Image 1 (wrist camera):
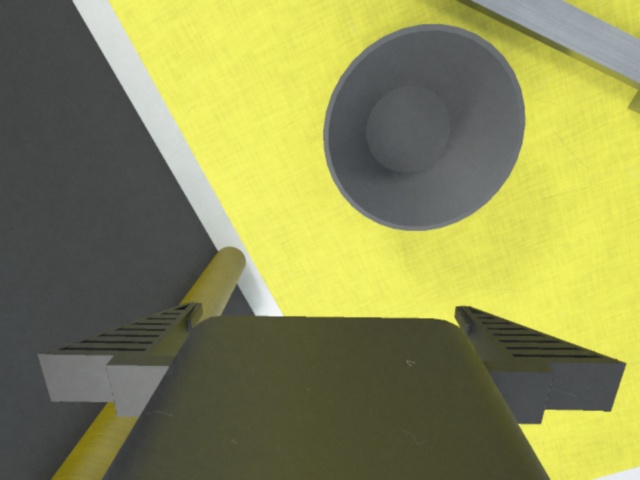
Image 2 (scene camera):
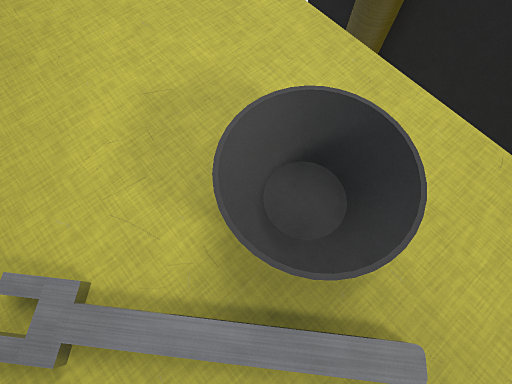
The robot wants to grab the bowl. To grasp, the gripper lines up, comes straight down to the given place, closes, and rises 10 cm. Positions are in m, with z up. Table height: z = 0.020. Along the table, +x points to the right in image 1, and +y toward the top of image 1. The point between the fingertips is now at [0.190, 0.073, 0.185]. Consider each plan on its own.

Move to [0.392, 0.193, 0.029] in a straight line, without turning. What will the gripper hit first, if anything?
The bowl

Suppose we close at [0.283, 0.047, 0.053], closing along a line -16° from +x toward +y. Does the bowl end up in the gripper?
No

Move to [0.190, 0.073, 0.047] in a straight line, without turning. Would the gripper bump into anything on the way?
Yes.
